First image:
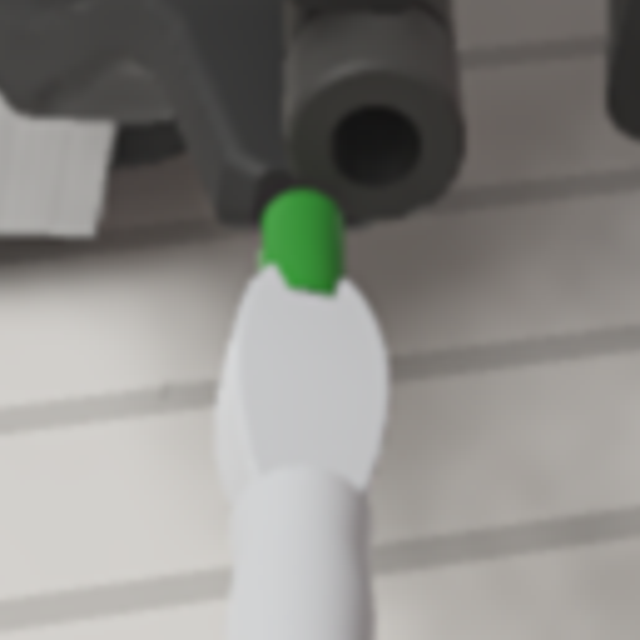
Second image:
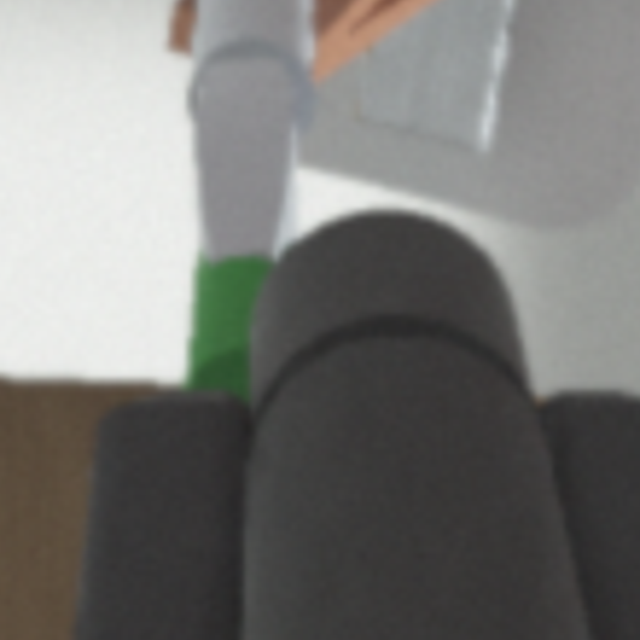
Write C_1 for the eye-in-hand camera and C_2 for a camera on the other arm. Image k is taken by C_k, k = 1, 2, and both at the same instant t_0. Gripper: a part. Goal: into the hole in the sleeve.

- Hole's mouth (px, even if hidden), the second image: [384, 328]
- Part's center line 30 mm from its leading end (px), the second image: [251, 79]
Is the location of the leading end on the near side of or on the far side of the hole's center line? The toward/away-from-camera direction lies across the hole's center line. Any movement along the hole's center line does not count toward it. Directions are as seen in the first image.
Far side
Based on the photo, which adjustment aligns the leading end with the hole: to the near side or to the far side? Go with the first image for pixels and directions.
Near side
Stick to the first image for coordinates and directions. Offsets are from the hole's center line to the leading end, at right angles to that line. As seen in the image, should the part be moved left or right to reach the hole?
Right
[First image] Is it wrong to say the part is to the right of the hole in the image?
Yes
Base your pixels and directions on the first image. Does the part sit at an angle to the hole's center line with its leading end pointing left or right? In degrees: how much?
0 deg
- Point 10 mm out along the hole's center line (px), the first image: [379, 241]
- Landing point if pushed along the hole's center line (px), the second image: [240, 405]
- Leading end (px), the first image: [303, 225]
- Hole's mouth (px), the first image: [375, 146]
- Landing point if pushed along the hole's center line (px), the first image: [303, 223]
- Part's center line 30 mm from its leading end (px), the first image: [302, 563]
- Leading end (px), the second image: [240, 402]
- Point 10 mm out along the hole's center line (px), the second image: [371, 203]
